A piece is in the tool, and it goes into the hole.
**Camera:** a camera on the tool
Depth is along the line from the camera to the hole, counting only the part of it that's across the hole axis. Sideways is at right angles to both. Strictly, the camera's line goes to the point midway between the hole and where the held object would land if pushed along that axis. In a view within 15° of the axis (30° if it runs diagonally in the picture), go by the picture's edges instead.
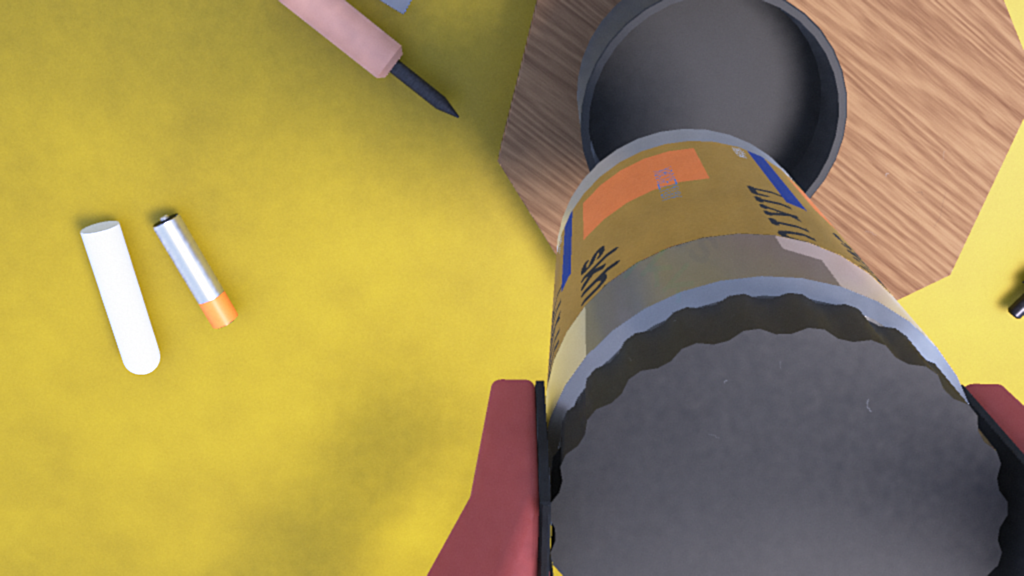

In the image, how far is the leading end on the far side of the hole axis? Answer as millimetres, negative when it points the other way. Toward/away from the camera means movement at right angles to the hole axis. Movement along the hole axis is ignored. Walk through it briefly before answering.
Leading end at [682, 251], hole at [712, 122]
Gap along the axis ≈ 40.2 mm
Pushed straight in, it lands at [664, 201]
Its miss has a component of 49.6 px away from the camera
Scale that way ≈ 3.39 px/mm
Offset = 49.6 / 3.39 = 14.6 mm
Answer: 14.6
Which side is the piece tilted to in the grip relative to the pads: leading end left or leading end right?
Right
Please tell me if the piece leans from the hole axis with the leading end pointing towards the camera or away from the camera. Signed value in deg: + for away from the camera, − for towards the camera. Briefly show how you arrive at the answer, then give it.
If it were straight, the piece would be seen about 22° from end-on
It's seen about 19° from end-on
Its tail end leans 22 - 19 = 3° towards the camera, so its leading end points away from the camera
Answer: 3
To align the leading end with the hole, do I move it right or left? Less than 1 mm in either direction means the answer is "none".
Right
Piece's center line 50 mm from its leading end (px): [707, 330]
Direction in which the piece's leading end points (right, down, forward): [0.07, -0.35, 0.94]
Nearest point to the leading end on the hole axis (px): [739, 162]
